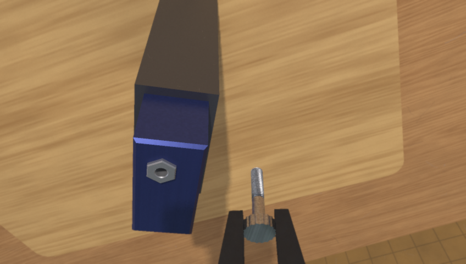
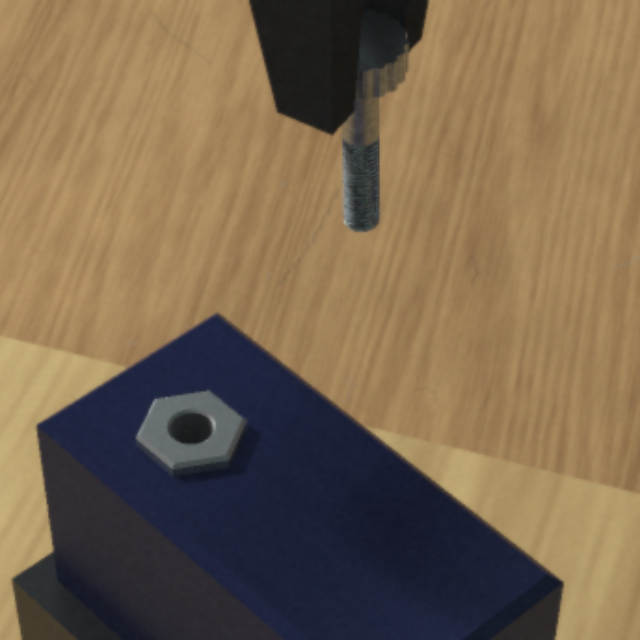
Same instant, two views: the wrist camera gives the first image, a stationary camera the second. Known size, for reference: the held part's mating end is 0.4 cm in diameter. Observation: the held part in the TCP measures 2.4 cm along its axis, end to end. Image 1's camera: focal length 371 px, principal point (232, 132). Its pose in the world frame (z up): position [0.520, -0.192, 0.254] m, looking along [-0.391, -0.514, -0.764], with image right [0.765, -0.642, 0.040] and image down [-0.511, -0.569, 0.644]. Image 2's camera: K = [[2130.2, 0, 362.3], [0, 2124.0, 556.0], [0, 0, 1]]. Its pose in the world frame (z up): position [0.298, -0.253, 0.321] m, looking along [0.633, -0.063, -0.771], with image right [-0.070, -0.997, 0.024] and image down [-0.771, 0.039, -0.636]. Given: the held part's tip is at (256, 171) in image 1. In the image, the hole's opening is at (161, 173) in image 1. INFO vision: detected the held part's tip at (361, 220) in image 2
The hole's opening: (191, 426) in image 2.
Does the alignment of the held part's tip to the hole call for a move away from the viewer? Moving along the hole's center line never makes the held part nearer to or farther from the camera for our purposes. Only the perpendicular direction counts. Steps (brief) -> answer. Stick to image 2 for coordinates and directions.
Image 2: tip at (361, 220), hole at (191, 426)
Image 1: tip at (256, 171), hole at (161, 173)
Let g be the gap along the axis, d the offset away from image 2's camera, and s the offset to the right in image 2
s ≈ 17.8 mm
In image 2 it looks 21.2 mm out along the axis: 0.68 g + 0.73 d - 0.04 s = 21.2
In image 1 it looks -4.5 mm out along the axis: 0.73 g - 0.53 d + 0.43 s = -4.5
Solving: g = 3.1 mm, d = 27.2 mm
Final answer: No

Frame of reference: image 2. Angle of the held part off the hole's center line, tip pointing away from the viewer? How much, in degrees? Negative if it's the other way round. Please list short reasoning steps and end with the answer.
If it were straight, the held part would be seen about 49° from end-on
It's seen about 46° from end-on
Its tail end leans 49 - 46 = 3° toward the viewer, so its tip points away from the viewer
Final answer: 3

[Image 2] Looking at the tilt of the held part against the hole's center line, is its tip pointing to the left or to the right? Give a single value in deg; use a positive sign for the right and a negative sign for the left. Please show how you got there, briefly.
Tip at (361, 220)
20 mm back along its center line: (360, 75)
If it were straight, that would be at (366, 69)
The difference has a component of 6.4 px to the left
At about 10.0 px/mm, that's 6.4 / 10.0 = 0.6 mm
Its tail end leans asin(0.6 / 20) = 2° that way, so its tip points to the right
Final answer: 2
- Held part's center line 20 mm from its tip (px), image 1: (258, 220)
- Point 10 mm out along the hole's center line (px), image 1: (157, 195)
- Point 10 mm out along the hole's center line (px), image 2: (187, 355)
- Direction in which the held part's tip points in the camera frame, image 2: [0.01, 0.60, 0.80]
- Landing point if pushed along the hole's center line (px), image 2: (360, 241)
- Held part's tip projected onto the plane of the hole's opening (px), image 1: (255, 164)

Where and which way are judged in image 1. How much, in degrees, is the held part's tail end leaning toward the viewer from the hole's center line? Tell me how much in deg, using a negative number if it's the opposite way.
0
